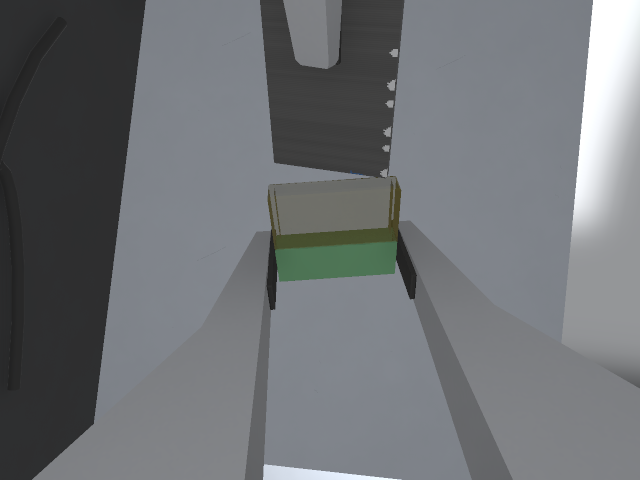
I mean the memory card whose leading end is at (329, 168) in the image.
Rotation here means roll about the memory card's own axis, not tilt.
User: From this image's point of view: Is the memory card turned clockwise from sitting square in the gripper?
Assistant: No
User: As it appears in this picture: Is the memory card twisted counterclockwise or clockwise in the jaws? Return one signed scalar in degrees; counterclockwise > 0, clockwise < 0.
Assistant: 12
